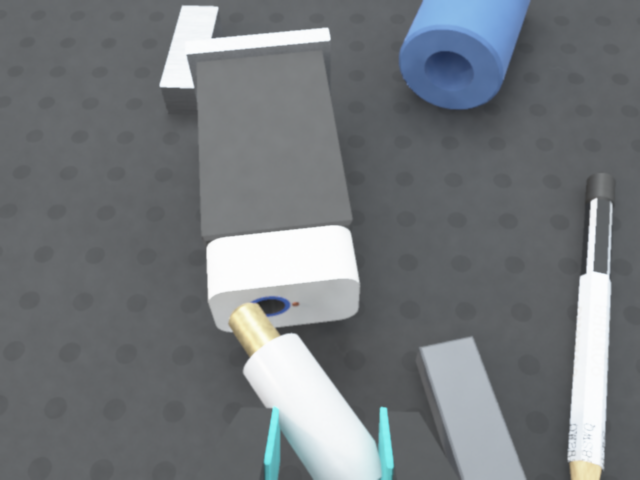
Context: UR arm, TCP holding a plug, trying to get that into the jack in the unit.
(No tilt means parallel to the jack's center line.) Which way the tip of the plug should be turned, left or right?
It should be turned to the right.

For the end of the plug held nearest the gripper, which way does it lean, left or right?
right

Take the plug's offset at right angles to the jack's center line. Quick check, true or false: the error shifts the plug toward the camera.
True

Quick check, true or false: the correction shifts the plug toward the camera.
False

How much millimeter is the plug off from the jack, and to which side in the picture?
7.2 mm to the left
